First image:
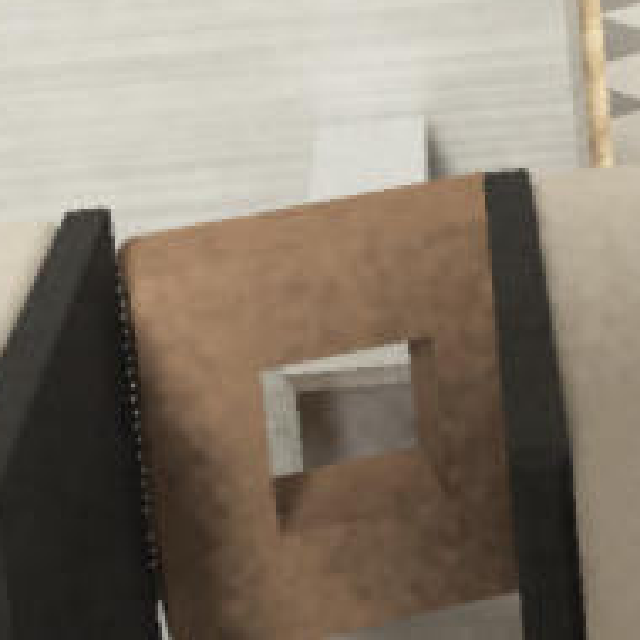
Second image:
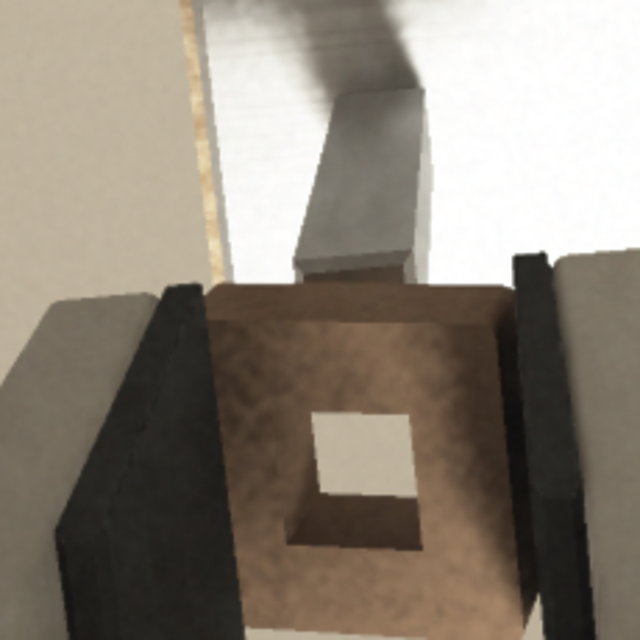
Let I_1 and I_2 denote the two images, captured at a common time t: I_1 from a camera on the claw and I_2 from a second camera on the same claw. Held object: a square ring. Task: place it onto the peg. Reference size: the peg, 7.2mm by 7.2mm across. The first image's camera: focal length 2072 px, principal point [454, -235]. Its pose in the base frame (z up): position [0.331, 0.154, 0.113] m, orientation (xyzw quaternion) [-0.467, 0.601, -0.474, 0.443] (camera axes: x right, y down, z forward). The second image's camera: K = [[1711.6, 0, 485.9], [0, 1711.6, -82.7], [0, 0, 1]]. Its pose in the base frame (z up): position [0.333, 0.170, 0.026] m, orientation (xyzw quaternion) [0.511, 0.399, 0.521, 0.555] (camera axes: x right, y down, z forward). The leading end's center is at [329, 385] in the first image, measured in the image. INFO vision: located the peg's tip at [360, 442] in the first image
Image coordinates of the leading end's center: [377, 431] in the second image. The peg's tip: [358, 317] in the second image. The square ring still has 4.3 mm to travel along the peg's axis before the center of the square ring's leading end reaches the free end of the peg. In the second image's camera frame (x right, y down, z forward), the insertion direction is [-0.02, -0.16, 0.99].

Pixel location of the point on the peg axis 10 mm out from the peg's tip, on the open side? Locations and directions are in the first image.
[354, 550]
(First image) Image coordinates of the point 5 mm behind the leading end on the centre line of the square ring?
[353, 430]
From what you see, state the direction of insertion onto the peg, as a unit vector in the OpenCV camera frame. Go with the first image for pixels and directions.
[-0.02, -0.16, 0.99]
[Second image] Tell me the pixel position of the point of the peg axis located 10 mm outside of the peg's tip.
[347, 390]
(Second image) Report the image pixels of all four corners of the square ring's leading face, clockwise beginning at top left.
[211, 279], [519, 281], [547, 586], [247, 570]
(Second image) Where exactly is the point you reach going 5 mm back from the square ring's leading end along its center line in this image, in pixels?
[349, 475]
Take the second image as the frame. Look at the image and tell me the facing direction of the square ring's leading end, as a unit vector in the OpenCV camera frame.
[0.24, -0.18, 0.95]
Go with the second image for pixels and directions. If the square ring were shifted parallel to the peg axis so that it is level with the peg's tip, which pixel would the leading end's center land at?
[381, 398]
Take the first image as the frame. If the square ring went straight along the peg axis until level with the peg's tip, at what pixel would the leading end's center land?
[333, 345]
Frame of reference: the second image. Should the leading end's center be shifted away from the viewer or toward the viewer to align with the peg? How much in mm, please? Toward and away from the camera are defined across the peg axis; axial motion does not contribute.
toward, 5 mm
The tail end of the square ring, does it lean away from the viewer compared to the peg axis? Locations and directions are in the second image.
yes
